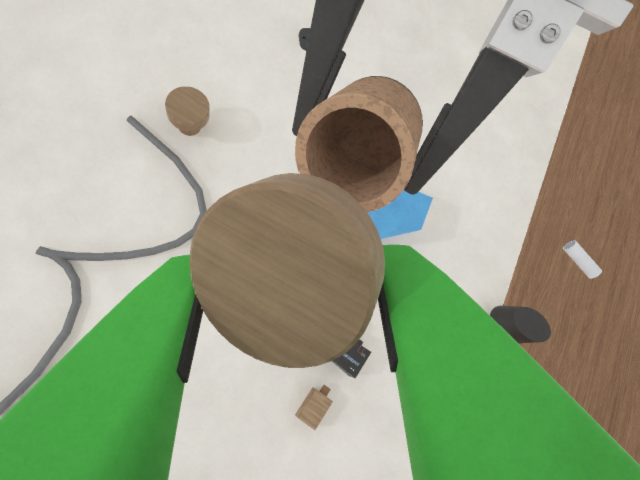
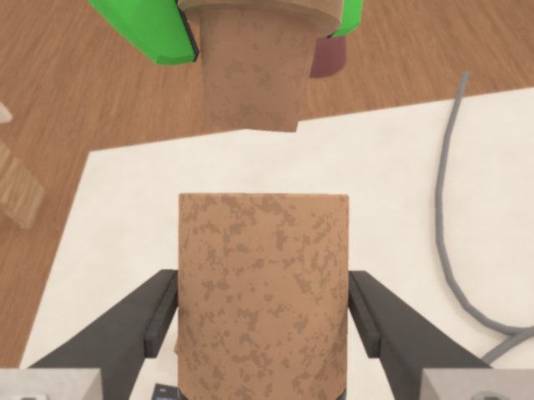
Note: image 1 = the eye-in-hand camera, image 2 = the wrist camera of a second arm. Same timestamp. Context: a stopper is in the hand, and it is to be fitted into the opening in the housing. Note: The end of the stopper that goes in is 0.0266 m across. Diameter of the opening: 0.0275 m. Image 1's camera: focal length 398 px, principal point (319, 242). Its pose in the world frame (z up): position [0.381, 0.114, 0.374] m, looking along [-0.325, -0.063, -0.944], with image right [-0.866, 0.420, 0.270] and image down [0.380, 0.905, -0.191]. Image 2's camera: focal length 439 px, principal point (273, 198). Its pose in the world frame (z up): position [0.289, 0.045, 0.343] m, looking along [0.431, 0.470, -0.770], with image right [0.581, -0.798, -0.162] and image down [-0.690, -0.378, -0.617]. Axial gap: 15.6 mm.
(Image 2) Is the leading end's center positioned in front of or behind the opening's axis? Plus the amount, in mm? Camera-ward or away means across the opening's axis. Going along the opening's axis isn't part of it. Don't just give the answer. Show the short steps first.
Image 2: leading end at (251, 128), opening at (264, 193)
Image 1: leading end at (327, 229), opening at (352, 158)
Let g be the gap along the axis, d the offset away from image 2's camera, and s the offset to the right in image 2
s ≈ -3.0 mm
In image 2 it looks 15.7 mm out along the axis: 1.0 g + 0.01 d = 15.7
In image 1 it looks 19.0 mm out along the axis: 0.35 g + 0.92 d + 0.17 s = 19.0
Solving: g = 15.5 mm, d = 15.3 mm
Final answer: Behind, 15.3 mm
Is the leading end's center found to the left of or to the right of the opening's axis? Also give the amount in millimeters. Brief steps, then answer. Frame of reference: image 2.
Leading end at (251, 128), opening at (264, 193)
Gap along the axis ≈ 15.6 mm
Pushed straight in, it lands at (250, 193)
Its miss has a component of 13.5 px to the left
Scale that way ≈ 4.48 px/mm
Offset = 13.5 / 4.48 = 3.0 mm
Final answer: Left, 3.0 mm
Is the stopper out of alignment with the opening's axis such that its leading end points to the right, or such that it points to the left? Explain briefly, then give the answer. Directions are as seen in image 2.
Leading end at (251, 128)
20 mm back along its center line: (258, 41)
If it were straight, that would be at (251, 44)
The difference has a component of 6.5 px to the right
At about 4.25 px/mm, that's 6.5 / 4.25 = 1.5 mm
Its tail end leans asin(1.5 / 20) = 4° that way, so its leading end points to the left
Final answer: Left
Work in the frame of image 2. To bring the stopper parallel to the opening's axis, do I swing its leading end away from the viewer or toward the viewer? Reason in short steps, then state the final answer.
If it were straight, the stopper would be seen about 98° from end-on
It's seen about 88° from end-on
Its tail end leans 98 - 88 = 10° toward the viewer, so its leading end points away from the viewer
Final answer: Toward
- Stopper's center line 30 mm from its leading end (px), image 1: (289, 269)
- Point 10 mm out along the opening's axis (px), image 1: (344, 169)
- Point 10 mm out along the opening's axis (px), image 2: (264, 145)
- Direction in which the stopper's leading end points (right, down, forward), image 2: [-0.09, 0.98, 0.18]
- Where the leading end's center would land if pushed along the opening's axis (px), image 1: (340, 206)
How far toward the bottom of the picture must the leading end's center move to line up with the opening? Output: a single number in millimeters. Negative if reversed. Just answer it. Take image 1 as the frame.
-15.3
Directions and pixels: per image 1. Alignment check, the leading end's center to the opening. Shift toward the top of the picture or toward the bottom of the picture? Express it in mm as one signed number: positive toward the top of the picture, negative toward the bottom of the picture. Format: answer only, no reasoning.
15.3
